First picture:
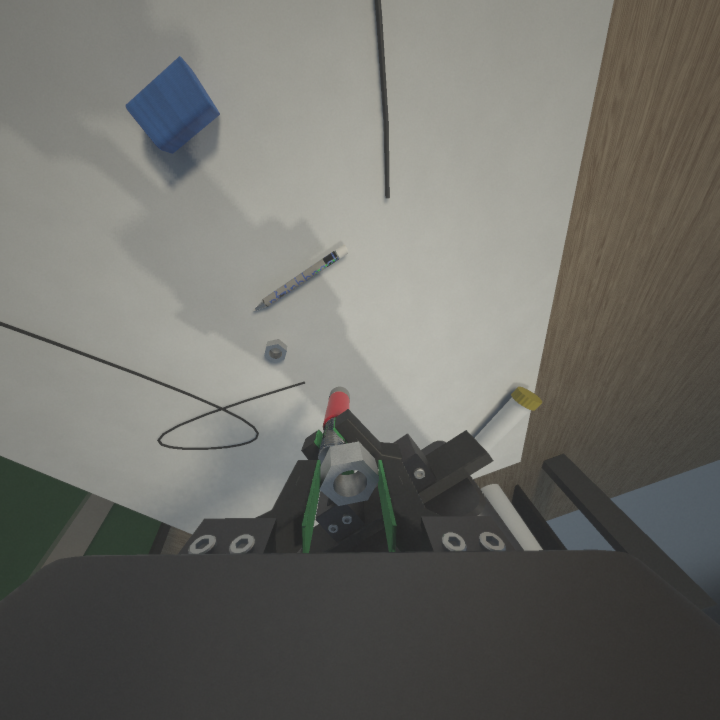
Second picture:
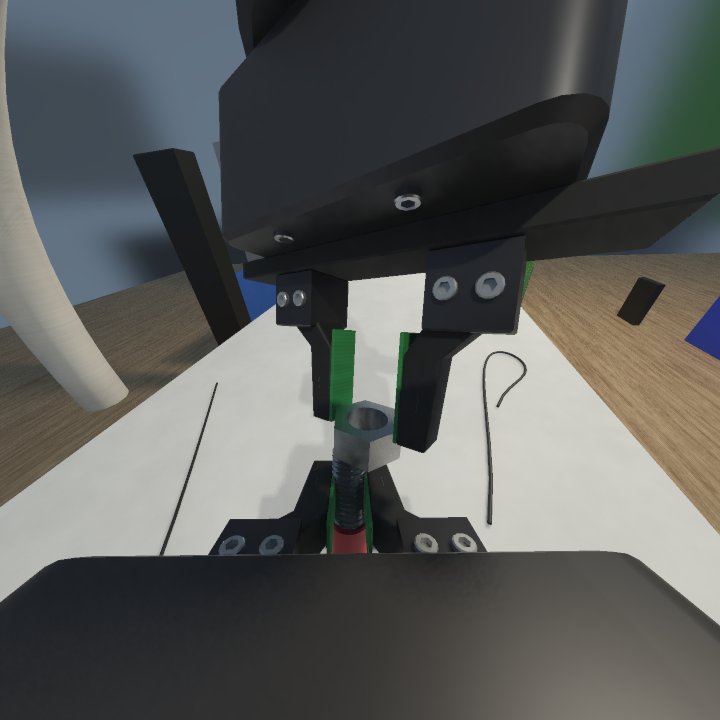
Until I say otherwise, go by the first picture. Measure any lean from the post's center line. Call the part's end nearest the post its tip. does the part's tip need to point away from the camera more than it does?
yes
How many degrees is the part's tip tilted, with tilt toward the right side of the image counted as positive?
-7.2°
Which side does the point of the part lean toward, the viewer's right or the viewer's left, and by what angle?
The viewer's left, 7.2°
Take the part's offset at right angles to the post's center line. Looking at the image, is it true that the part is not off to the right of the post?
No
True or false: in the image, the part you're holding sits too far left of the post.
False
